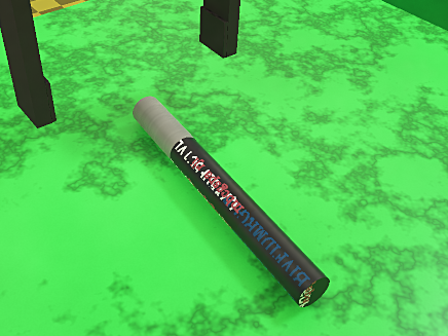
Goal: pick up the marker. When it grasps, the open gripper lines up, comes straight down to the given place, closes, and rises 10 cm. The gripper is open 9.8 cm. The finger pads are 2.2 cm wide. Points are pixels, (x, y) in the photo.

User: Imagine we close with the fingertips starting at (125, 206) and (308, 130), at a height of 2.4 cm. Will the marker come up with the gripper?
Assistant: No
